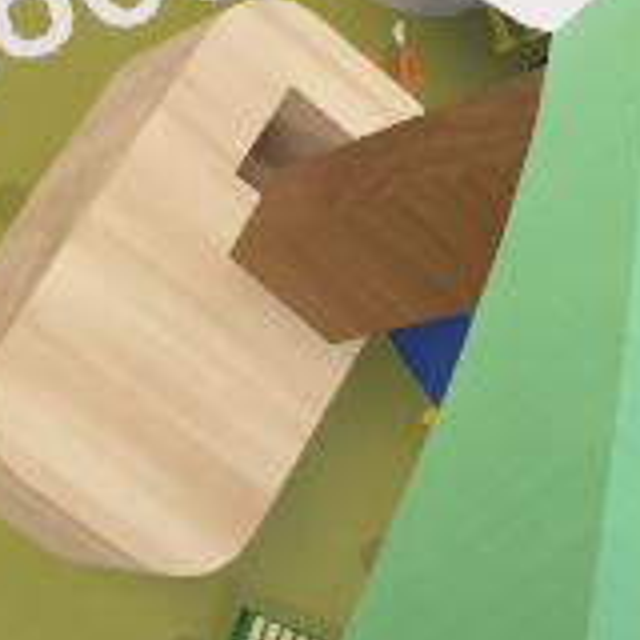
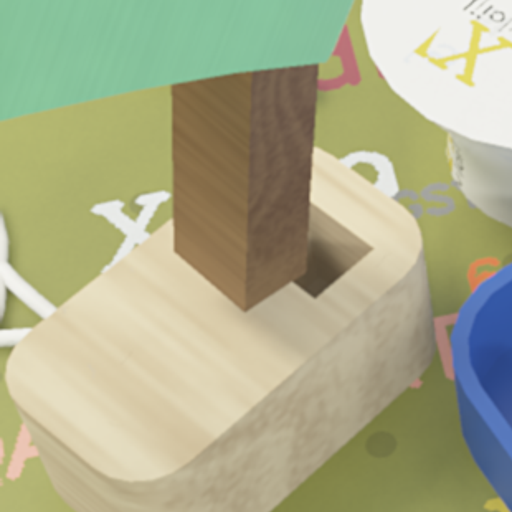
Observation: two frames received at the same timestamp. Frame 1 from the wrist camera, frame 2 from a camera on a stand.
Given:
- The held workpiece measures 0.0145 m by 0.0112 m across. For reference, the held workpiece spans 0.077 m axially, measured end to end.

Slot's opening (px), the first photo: [317, 172]
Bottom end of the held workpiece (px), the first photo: [303, 257]
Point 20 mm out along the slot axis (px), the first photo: [414, 144]
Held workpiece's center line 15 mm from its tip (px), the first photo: [398, 227]
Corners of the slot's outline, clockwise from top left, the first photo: [291, 84], [396, 172], [343, 261], [234, 173]
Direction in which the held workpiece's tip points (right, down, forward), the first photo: [-0.68, 0.29, 0.68]
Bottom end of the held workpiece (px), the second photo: [239, 262]
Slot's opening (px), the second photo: [307, 245]
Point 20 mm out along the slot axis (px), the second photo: [288, 159]
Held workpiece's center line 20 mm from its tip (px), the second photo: [242, 166]
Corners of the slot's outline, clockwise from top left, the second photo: [240, 242], [300, 193], [374, 248], [314, 299]
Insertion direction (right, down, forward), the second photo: [-0.06, 0.55, 0.83]
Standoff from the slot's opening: 9 mm
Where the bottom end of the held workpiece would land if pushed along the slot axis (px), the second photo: [249, 297]
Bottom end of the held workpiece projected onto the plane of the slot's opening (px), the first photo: [265, 265]
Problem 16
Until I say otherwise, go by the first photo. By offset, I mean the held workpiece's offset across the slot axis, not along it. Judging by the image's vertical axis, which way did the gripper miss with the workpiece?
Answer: Down
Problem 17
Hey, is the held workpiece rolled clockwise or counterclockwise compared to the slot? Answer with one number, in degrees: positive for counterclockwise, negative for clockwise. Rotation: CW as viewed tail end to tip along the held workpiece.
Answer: -1
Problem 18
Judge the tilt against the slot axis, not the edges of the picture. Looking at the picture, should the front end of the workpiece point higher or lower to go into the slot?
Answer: higher
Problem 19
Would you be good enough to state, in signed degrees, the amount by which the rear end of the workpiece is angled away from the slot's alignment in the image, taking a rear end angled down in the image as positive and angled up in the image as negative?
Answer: -3°
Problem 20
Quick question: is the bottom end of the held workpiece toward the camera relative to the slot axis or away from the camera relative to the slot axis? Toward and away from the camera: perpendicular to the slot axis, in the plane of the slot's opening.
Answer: Toward
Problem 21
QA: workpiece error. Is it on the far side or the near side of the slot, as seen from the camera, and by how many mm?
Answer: Near side, 9 mm
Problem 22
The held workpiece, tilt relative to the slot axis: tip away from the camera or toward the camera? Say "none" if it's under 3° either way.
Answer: Toward
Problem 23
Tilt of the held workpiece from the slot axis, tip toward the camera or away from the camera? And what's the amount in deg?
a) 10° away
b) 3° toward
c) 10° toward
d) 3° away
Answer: c
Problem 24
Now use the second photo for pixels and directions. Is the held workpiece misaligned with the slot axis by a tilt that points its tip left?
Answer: Yes
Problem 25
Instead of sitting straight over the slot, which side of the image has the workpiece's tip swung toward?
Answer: Left
